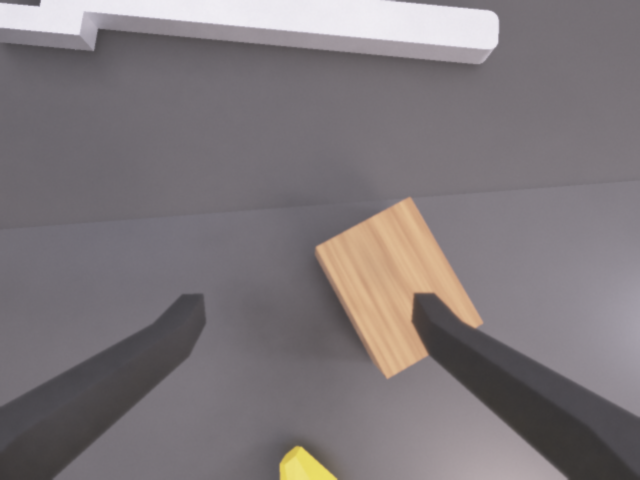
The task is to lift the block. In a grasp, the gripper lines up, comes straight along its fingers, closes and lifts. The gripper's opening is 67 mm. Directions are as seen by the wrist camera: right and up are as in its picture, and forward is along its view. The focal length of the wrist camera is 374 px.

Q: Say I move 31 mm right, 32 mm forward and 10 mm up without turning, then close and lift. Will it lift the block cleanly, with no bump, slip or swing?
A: Yes.

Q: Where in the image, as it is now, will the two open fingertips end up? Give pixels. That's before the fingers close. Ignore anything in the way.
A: [305, 270] and [468, 270]

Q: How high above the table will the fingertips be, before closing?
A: 12 mm

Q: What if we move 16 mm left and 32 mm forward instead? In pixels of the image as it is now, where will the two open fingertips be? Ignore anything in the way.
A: [190, 294] and [355, 293]

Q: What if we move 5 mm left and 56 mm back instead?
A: [73, 369] and [462, 365]

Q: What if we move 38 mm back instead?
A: [152, 340] and [453, 337]

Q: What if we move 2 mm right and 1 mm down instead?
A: [210, 312] and [418, 311]

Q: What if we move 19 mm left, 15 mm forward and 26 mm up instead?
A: [164, 229] and [350, 229]

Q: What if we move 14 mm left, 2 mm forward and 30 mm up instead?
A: [162, 216] and [367, 216]
